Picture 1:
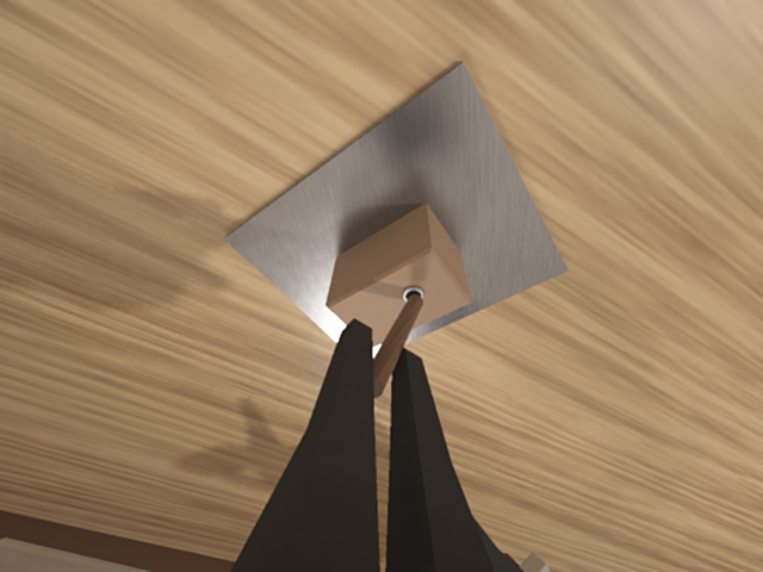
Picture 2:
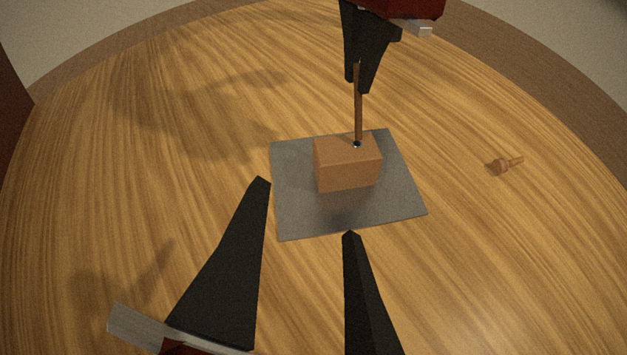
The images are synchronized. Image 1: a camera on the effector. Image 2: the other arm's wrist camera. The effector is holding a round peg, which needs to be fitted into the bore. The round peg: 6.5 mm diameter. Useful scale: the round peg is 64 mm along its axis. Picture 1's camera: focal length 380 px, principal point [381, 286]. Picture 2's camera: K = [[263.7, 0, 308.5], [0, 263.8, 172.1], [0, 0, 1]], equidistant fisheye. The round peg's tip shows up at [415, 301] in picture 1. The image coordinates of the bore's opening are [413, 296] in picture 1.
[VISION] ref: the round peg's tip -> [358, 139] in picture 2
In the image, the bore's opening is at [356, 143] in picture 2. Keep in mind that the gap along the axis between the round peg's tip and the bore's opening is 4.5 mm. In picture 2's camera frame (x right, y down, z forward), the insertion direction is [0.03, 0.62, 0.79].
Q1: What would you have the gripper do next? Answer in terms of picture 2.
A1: Swing the round peg's back end 8° right and 22° to the near side, pivoting on its tip. Shift the round peg 0.8 mm left and 0.6 mm to the near side. Then guide it straight in.
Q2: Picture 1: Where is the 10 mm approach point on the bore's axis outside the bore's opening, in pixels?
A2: [414, 312]
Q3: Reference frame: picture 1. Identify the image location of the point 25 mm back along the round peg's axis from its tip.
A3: [402, 326]
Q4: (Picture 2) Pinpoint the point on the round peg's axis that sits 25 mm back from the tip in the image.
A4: [358, 110]
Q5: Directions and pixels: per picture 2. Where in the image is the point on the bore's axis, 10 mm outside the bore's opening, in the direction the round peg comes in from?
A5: [358, 134]
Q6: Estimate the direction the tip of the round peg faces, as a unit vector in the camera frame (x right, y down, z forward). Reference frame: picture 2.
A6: [0.08, 0.88, 0.47]
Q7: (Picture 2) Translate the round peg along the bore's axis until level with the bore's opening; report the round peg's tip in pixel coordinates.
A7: [357, 142]
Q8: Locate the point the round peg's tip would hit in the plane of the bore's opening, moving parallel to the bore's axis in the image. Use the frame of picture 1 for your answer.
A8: [415, 294]
